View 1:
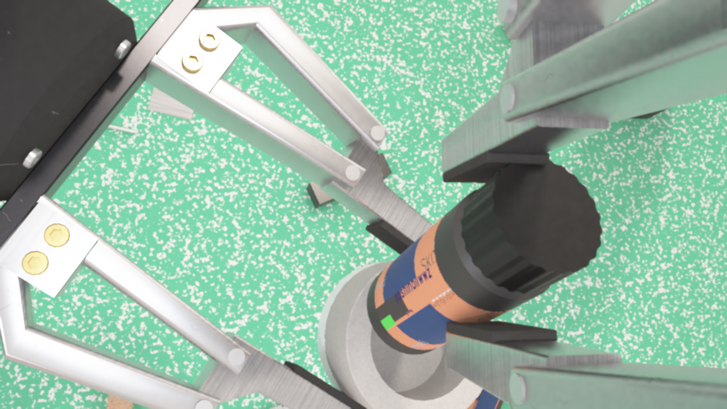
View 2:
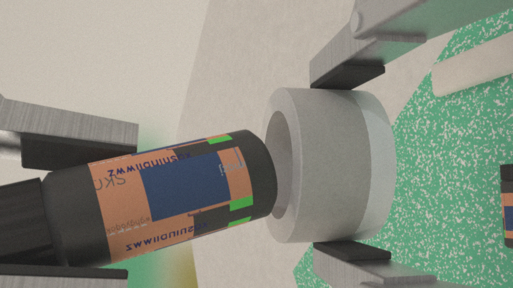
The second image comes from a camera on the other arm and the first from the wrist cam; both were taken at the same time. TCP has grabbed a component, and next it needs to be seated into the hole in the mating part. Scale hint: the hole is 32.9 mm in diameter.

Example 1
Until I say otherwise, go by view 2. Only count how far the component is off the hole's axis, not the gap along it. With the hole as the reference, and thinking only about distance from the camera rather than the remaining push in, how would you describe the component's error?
Closer to the camera than the target
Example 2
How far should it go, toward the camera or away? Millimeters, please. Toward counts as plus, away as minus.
-12.3 mm
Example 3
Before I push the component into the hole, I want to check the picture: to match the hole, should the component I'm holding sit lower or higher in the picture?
higher
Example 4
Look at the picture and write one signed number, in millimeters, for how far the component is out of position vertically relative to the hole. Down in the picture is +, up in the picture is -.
+1.9 mm
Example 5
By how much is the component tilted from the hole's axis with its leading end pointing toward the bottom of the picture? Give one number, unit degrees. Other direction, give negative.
-13
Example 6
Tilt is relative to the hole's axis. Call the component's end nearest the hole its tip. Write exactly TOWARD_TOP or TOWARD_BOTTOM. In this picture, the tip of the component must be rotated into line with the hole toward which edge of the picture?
TOWARD_BOTTOM
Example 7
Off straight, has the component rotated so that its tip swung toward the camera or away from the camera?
Away from the camera
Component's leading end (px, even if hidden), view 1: (407, 310)
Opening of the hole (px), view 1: (424, 340)
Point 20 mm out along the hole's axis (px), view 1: (459, 345)
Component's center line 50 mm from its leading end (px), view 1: (504, 243)
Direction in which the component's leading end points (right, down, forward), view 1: [-0.34, 0.41, 0.85]
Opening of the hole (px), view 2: (276, 164)
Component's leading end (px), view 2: (259, 171)
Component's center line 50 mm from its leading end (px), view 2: (66, 222)
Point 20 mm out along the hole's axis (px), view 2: (210, 164)
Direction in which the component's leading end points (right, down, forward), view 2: [0.90, -0.21, 0.38]
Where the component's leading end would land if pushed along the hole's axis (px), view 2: (288, 171)
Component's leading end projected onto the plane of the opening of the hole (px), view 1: (394, 310)
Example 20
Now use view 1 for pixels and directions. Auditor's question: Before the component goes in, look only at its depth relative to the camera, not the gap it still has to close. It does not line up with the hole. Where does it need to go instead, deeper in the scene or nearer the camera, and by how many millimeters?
Deeper in the scene, 9.8 mm
